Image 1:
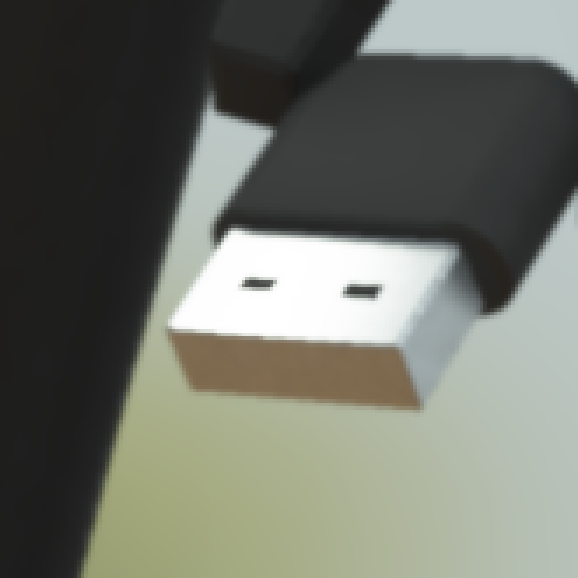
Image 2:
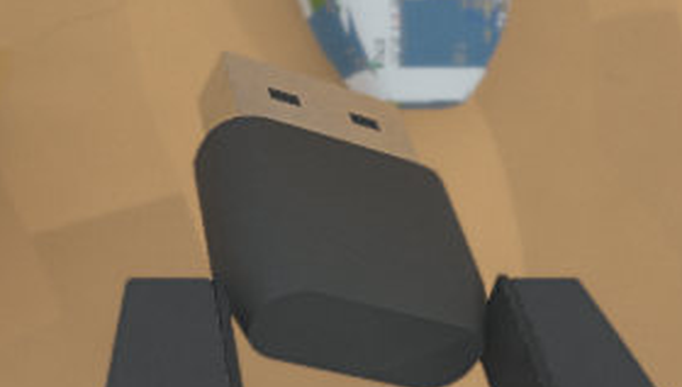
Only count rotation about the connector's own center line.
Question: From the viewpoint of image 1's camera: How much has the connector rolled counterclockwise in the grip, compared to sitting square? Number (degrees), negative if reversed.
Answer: 17
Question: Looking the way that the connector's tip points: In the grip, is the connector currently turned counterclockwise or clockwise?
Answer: Clockwise
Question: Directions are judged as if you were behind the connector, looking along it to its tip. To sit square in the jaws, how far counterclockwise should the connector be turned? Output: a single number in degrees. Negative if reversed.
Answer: 17
